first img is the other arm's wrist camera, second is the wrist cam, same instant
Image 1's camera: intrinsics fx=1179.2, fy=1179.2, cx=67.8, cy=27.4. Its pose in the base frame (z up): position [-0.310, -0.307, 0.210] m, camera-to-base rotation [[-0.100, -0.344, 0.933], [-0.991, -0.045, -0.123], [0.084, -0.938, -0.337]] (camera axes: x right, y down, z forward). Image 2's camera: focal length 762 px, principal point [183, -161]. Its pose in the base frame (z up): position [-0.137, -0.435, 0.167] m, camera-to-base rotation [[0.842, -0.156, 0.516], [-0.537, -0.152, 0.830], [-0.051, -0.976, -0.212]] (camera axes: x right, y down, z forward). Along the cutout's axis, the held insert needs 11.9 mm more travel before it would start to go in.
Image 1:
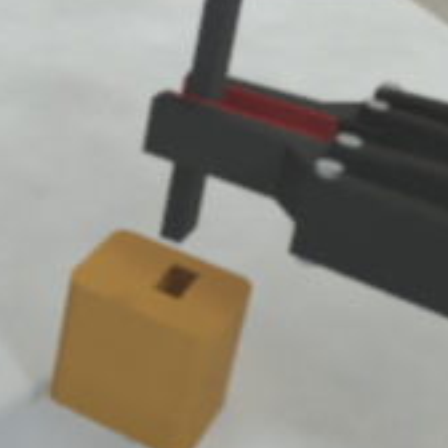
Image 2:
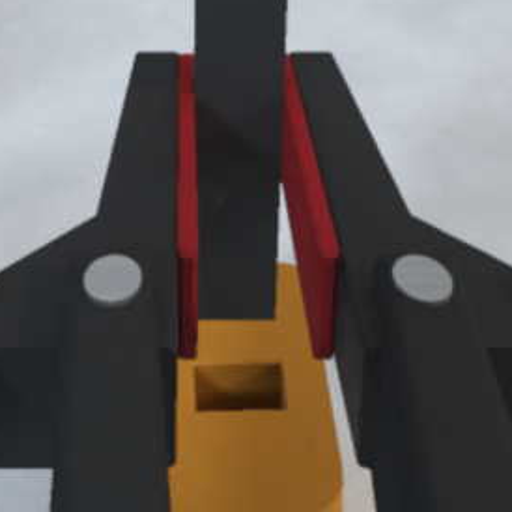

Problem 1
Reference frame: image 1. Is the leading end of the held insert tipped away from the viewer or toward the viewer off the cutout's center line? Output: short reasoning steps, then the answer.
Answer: Leading end at [178, 231]
50 mm back along its center line: [221, 13]
If it were straight, that would be at [224, 19]
The difference has a component of 5.0 px away from the viewer
At about 1.66 px/mm, that's 5.0 / 1.66 = 3.0 mm
Its tail end leans asin(3.0 / 50) = 3° that way, so its leading end points toward the viewer
Final answer: Toward

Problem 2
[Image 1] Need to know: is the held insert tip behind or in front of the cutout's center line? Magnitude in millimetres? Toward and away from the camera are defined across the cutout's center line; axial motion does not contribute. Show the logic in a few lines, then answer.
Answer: Image 1: leading end at [178, 231], cutout at [176, 280]
Image 2: leading end at [233, 304], cutout at [237, 385]
Let g be the gap along the axis, d the offset away from image 1's camera, and s the offset to the right in image 1
s ≈ -1.7 mm
In image 1 it looks 10.2 mm out along the axis: 0.84 g + 0.54 d = 10.2
In image 2 it looks -0.1 mm across the axis (right is positive): 0.96 d + 0.3 s = -0.1
Solving: g = 11.9 mm, d = 0.4 mm
Final answer: Behind, 0.4 mm

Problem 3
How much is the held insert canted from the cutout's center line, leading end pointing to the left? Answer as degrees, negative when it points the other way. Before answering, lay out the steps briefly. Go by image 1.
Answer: Leading end at [178, 231]
50 mm back along its center line: [221, 13]
If it were straight, that would be at [224, 19]
The difference has a component of 4.8 px to the left
At about 4.98 px/mm, that's 4.8 / 4.98 = 1.0 mm
Its tail end leans asin(1.0 / 50) = 1° that way, so its leading end points to the right
Final answer: -1
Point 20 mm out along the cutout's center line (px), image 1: [193, 202]
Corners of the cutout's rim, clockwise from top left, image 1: [173, 263], [199, 273], [178, 298], [151, 287]
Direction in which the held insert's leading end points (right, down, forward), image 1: [-0.14, 0.94, 0.31]
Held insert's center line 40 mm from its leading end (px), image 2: [238, 30]
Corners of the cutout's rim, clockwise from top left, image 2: [192, 363], [280, 361], [285, 407], [192, 410]
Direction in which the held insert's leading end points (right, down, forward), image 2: [0.00, 0.97, 0.25]
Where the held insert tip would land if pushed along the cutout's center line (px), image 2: [236, 372]
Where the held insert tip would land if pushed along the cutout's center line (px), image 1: [168, 277]

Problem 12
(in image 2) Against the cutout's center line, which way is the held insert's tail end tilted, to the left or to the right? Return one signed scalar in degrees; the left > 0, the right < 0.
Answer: -3

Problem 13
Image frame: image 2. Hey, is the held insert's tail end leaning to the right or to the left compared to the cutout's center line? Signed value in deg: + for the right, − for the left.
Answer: 3
